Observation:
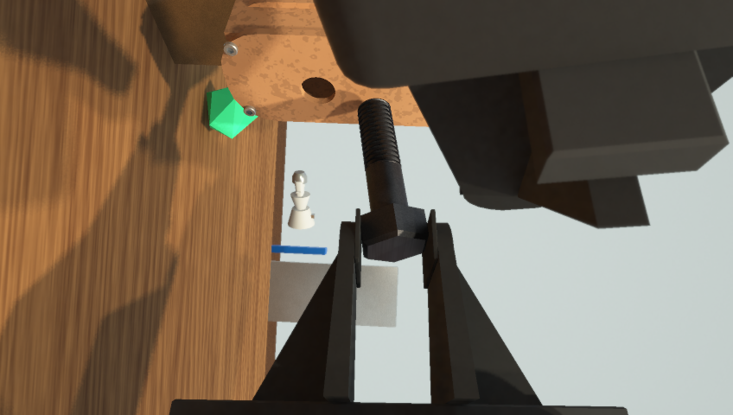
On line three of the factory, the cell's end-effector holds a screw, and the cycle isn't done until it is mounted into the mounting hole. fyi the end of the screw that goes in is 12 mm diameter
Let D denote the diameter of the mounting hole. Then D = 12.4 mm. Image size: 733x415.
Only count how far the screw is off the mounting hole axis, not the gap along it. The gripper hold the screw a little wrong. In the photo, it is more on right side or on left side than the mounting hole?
Right side
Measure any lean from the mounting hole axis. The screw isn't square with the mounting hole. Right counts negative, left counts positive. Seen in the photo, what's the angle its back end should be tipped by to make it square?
9°
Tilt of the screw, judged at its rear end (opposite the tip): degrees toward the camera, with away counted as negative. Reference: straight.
-2°
